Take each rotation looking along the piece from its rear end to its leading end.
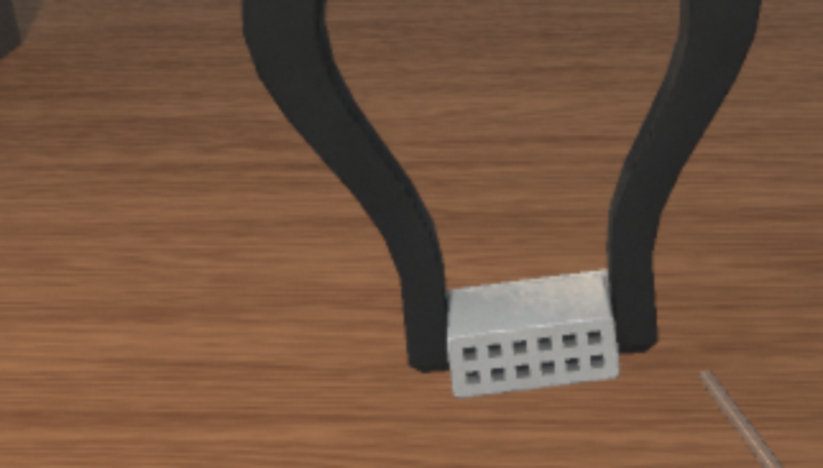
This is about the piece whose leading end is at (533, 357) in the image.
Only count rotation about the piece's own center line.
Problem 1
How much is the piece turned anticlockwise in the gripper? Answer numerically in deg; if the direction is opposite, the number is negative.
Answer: -2
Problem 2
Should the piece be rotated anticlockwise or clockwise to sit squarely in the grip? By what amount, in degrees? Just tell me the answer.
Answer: Anticlockwise, 2°
